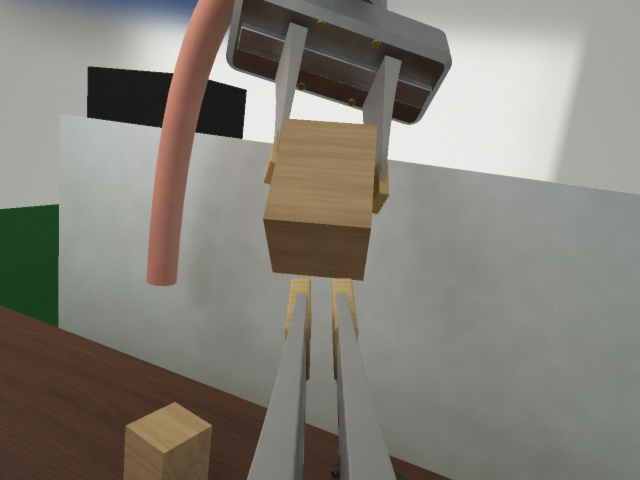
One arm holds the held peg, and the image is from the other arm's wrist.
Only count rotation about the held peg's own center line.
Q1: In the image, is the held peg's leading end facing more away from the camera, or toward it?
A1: Toward
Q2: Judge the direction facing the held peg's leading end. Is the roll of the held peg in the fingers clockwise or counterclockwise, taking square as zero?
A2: Counterclockwise
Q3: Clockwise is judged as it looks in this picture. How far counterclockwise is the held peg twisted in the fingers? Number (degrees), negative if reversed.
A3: 17
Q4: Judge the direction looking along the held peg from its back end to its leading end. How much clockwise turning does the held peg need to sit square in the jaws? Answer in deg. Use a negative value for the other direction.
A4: -17
